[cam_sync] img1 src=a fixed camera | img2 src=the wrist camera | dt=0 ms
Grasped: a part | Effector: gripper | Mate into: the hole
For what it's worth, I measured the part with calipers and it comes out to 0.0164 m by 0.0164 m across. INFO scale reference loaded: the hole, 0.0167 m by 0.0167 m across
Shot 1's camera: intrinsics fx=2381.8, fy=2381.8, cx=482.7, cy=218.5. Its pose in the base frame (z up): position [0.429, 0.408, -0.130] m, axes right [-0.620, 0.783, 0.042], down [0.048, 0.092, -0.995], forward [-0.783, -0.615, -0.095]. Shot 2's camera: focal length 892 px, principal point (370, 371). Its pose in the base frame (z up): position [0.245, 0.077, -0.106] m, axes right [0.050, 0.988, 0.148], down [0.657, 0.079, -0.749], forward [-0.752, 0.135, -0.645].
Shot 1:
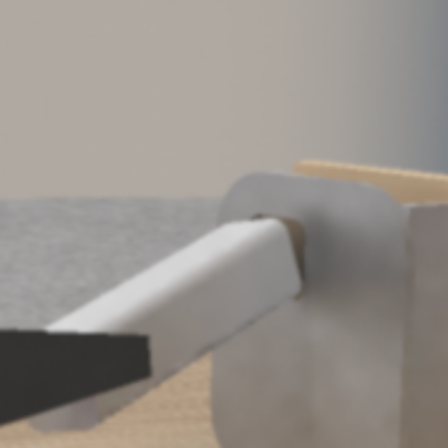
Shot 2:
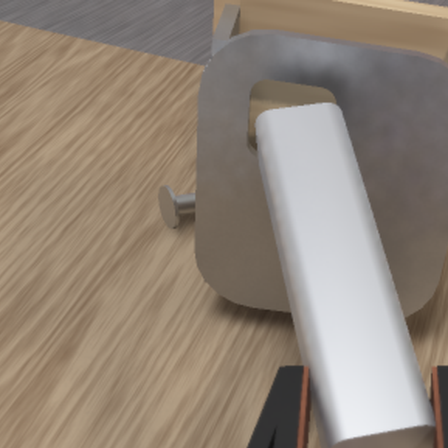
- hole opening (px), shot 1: (275, 258)
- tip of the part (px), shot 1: (259, 260)
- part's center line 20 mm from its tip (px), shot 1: (206, 293)
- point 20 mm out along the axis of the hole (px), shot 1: (200, 263)
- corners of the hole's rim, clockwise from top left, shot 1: (248, 212), (306, 220), (303, 304), (246, 294)
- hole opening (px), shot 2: (291, 124)
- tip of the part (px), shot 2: (299, 140)
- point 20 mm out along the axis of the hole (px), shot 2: (282, 173)
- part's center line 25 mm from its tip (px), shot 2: (325, 237)
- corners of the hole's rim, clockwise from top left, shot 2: (251, 77), (338, 89), (328, 168), (246, 157)
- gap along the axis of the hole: 6 mm
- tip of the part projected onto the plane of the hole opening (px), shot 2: (302, 125)
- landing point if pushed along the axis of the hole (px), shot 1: (283, 258)

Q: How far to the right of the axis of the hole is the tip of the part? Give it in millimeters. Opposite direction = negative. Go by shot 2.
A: 2

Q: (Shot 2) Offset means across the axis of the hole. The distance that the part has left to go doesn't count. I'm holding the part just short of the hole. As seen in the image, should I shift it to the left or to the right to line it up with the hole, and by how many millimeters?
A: To the left, 2 mm

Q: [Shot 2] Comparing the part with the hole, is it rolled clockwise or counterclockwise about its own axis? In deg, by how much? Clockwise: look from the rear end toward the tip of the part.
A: 8.5° counterclockwise

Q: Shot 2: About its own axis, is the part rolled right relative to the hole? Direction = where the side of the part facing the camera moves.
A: no

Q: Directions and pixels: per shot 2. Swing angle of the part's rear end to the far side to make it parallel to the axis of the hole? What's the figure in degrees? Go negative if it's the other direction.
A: -13.5

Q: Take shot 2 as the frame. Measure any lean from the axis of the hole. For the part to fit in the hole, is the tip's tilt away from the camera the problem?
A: No

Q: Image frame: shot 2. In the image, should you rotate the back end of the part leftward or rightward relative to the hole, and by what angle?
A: Leftward, 16.1°

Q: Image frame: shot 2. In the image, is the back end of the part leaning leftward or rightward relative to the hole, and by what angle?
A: Rightward, 16.1°
